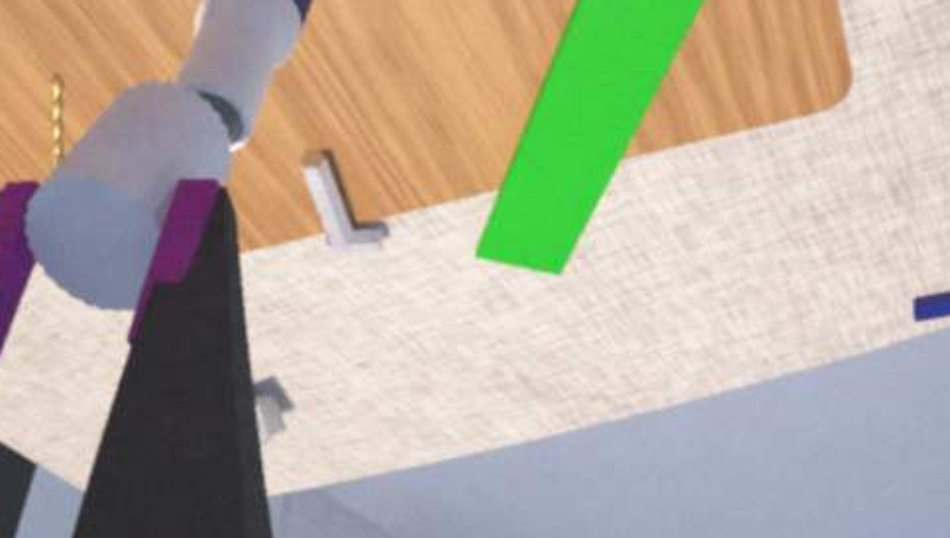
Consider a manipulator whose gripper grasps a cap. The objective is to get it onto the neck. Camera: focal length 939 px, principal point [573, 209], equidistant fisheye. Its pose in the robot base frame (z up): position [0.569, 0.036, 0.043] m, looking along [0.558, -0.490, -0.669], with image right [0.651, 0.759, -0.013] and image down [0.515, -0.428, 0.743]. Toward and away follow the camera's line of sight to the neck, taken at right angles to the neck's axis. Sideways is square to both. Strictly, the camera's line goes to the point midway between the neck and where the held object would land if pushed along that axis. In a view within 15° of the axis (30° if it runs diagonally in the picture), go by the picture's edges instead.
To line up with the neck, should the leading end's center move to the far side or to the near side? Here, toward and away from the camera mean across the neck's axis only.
far side

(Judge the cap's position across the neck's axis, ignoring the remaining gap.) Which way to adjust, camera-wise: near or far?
Far.

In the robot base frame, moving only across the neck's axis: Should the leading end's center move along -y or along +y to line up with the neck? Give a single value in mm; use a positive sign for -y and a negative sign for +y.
0.2

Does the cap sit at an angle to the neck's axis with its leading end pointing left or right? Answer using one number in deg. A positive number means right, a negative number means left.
8

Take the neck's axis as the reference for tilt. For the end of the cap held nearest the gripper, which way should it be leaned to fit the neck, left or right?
right

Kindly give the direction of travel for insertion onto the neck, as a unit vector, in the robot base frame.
[0.00, 0.00, -1.00]

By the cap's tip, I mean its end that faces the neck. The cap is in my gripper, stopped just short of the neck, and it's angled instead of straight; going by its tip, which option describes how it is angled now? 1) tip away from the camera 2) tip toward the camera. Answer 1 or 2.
1

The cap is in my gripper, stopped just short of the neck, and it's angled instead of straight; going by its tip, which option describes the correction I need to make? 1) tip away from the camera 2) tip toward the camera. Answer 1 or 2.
2

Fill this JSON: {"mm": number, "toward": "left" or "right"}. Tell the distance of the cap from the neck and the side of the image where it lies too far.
{"mm": 5.0, "toward": "left"}

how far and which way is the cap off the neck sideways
5.0 mm left

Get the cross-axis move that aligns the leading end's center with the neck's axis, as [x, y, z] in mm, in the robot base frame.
[5.2, -0.2, 0.0]

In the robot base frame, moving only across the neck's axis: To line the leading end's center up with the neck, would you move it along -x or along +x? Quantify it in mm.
5.2 mm +x
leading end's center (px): [167, 144]
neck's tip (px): [206, 120]
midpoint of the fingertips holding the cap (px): [114, 196]
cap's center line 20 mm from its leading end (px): [123, 205]
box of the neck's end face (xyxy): [163, 84, 251, 154]
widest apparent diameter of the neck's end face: 92 px
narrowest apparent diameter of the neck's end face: 64 px
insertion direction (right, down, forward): [0.01, -0.74, 0.67]
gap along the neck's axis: 10.4 mm
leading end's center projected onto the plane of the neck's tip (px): [184, 104]
